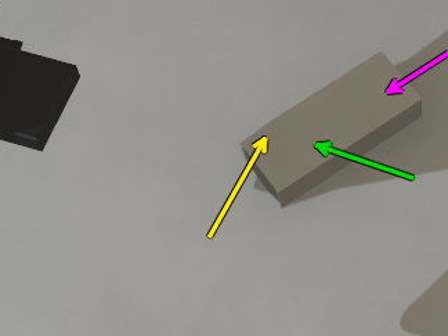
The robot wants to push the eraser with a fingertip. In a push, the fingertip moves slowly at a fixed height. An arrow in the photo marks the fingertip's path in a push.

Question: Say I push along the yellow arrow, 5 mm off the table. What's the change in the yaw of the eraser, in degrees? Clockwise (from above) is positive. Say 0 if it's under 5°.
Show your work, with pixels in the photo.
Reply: The push goes from (209, 236) to (264, 139).
In the photo, it goes mostly up.
The center of mass is at (331, 128).
The push's line passes left of the center of mass.
Pushing up, left of the center of mass, turns it clockwise.
Answer: 16
